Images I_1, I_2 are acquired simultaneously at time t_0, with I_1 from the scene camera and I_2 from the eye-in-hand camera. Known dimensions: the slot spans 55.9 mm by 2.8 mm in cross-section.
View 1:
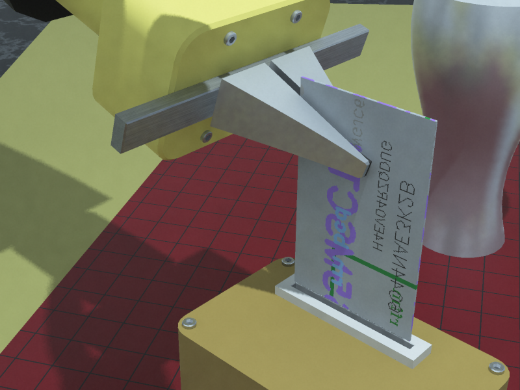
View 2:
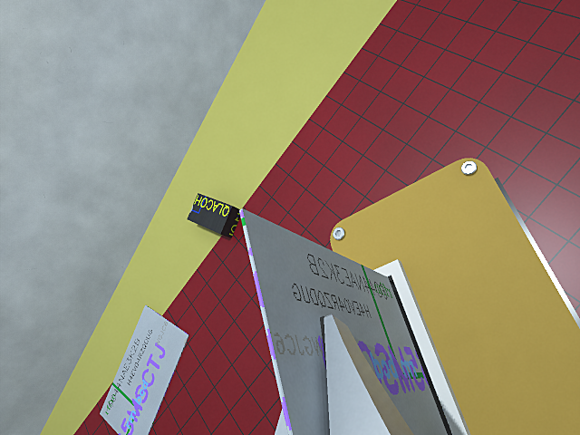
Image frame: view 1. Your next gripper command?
It's lined up and straight, so push it straight in.
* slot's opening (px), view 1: [349, 313]
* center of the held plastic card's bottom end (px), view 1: [349, 309]
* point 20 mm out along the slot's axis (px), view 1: [352, 270]
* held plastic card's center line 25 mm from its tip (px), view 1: [353, 254]
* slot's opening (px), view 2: [415, 350]
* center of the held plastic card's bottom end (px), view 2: [414, 350]
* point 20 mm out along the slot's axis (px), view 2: [395, 348]
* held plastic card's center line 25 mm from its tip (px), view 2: [388, 347]
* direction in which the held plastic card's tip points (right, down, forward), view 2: [0.54, 0.28, 0.79]
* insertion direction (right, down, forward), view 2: [0.55, 0.28, 0.79]
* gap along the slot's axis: 2.0 mm
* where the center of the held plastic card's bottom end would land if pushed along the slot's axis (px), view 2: [416, 350]
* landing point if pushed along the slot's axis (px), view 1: [349, 314]
